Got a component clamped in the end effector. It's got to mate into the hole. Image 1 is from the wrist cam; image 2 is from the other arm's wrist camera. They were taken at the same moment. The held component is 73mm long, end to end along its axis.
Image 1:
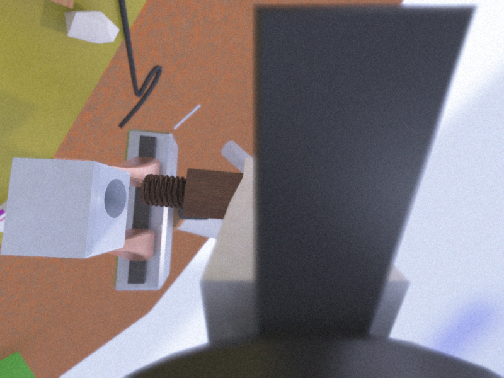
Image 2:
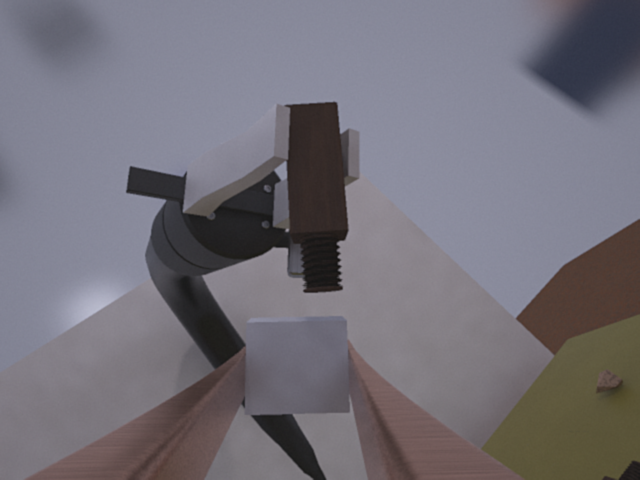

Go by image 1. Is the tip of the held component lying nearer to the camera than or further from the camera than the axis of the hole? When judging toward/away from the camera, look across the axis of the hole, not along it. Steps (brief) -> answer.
Image 1: tip at (147, 189), hole at (116, 198)
Image 2: tip at (323, 291), hole at (310, 316)
Let g be the gap along the axis, d the offset away from image 1's camera, and s the offset downward in image 1
s ≈ -4.7 mm
In image 1 it looks 13.1 mm out along the axis: 0.87 g + 0.49 d + 0.01 s = 13.1
In image 2 it looks 9.4 mm out along the axis: 1.0 g = 9.4
Solving: g = 9.4 mm, d = 10.1 mm
Final answer: further
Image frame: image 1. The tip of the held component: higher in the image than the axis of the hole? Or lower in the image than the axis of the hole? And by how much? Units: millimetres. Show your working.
Tip at (147, 189), hole at (116, 198)
Gap along the axis ≈ 9.3 mm
Pushed straight in, it lands at (128, 188)
Its miss has a component of 10.1 px toward the top of the picture
Scale that way ≈ 2.15 px/mm
Offset = 10.1 / 2.15 = 4.7 mm
Final answer: higher, 4.7 mm
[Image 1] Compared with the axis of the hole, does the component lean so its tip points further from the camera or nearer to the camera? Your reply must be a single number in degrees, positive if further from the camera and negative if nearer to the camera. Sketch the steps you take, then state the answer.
If it were straight, the component would be seen about 67° from end-on
It's seen about 67° from end-on
Its back end leans 67 - 67 = 0°
Final answer: 0
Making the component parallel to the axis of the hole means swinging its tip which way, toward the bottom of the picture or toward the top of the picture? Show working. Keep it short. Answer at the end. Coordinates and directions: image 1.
Tip at (147, 189)
30 mm back along its center line: (208, 194)
If it were straight, that would be at (209, 192)
The difference has a component of 3.0 px toward the bottom of the picture
At about 2.06 px/mm, that's 3.0 / 2.06 = 1.5 mm
Its back end leans asin(1.5 / 30) = 3° that way, so its tip points toward the top of the picture
Final answer: down
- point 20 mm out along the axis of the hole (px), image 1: (161, 200)
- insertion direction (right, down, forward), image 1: [-1.00, -0.04, 0.00]
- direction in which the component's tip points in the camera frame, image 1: [-1.00, -0.09, 0.00]
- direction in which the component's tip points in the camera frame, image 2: [0.07, 0.98, -0.19]
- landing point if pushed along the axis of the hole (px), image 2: (323, 316)
